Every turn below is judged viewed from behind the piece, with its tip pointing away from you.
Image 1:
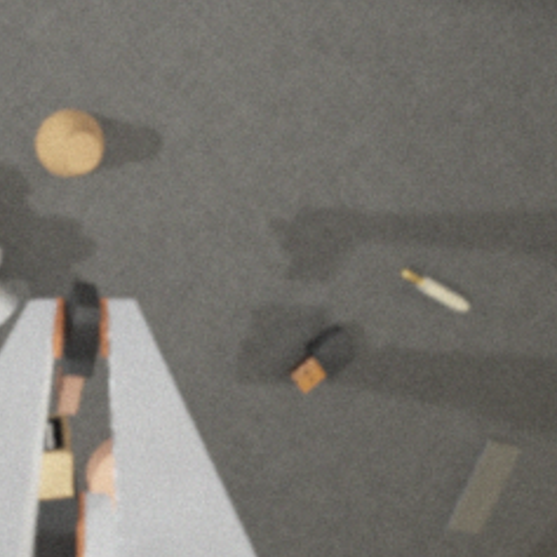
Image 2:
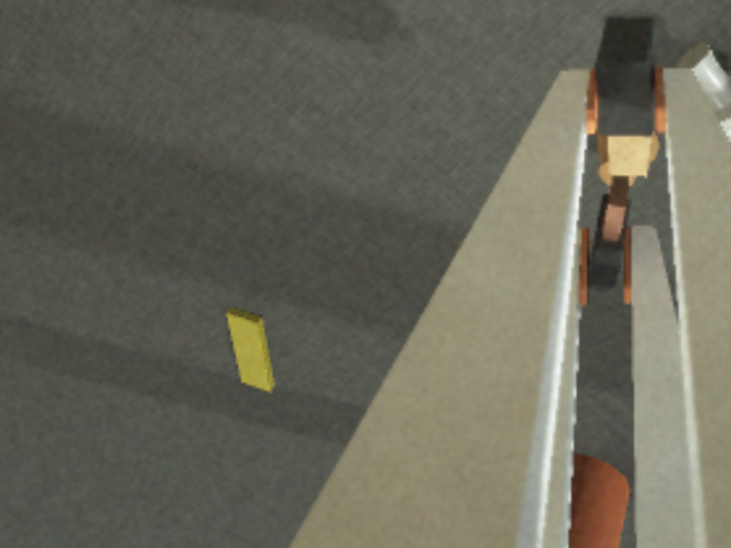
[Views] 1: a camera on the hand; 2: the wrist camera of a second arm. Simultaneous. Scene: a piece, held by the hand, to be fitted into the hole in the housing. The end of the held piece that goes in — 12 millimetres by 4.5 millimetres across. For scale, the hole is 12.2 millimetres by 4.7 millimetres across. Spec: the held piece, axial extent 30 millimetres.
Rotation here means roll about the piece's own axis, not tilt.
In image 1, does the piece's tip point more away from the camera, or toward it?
away
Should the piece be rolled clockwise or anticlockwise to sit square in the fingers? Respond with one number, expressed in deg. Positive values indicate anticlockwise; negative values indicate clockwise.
-7
